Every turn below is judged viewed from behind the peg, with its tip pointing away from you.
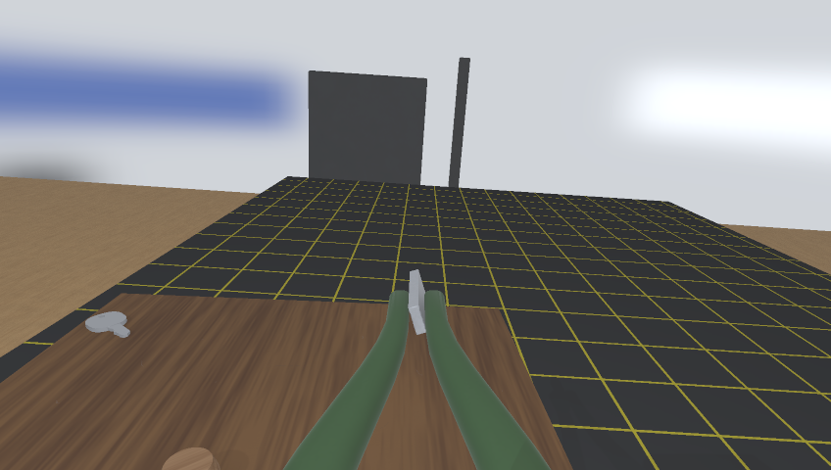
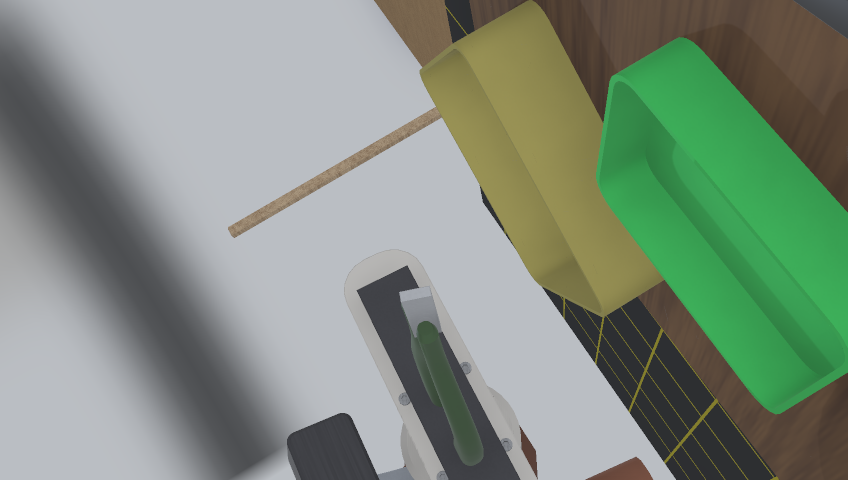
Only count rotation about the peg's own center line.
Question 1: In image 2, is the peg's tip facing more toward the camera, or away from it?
Toward

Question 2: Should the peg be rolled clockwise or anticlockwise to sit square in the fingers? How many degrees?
Clockwise, 16 degrees

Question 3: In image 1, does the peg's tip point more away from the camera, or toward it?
Away
